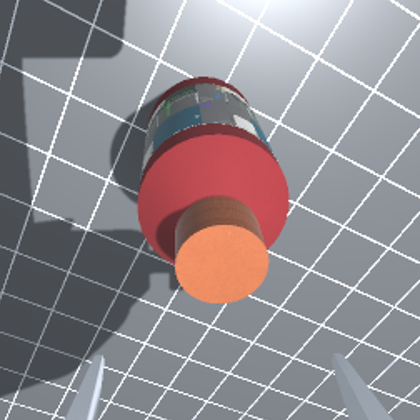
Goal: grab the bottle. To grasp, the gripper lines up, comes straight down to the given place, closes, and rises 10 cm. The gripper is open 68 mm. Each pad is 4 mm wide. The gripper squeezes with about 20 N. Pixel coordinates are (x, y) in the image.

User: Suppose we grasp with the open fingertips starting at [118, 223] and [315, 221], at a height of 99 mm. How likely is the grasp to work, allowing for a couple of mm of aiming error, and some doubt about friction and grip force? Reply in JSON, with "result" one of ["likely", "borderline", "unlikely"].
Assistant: {"result": "likely"}
